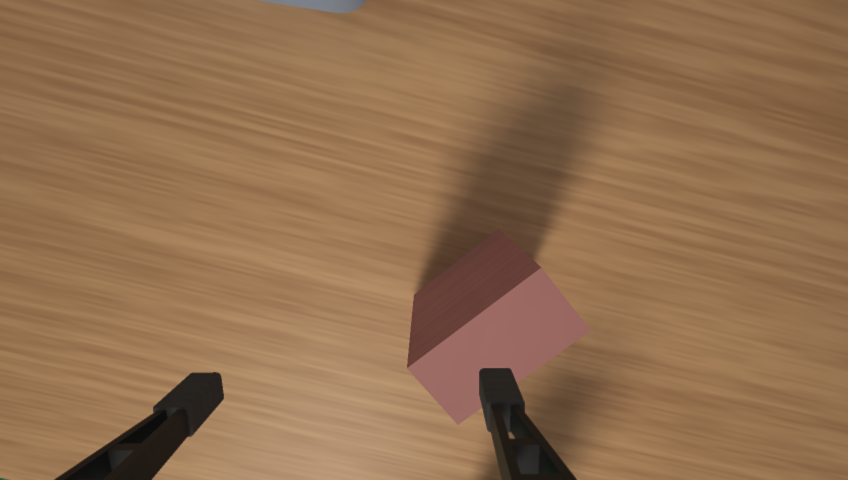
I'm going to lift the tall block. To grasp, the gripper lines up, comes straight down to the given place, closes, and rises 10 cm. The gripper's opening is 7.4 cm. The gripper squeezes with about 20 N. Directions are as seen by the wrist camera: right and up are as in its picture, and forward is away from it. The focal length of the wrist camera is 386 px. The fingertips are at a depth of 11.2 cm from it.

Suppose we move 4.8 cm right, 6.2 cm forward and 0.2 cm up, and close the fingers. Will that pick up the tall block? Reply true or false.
true

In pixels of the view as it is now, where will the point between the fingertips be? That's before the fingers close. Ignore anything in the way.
[482, 327]

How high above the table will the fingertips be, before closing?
6.0 cm
